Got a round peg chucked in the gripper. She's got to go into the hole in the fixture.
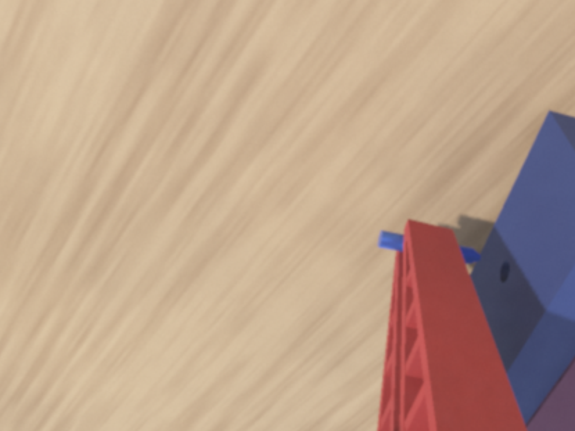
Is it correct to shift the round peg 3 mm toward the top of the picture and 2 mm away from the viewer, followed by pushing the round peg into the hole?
No. That move goes the wrong way. Shift the round peg 3 mm toward the bottom of the picture and 2 mm away from the viewer. Then guide it straight in.
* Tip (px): (479, 257)
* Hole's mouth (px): (504, 271)
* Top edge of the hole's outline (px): (506, 260)
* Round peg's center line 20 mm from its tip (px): (418, 246)
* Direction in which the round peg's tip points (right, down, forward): [0.96, 0.18, 0.22]
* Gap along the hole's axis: 10 mm
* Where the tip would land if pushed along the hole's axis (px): (509, 263)
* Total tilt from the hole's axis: 0°
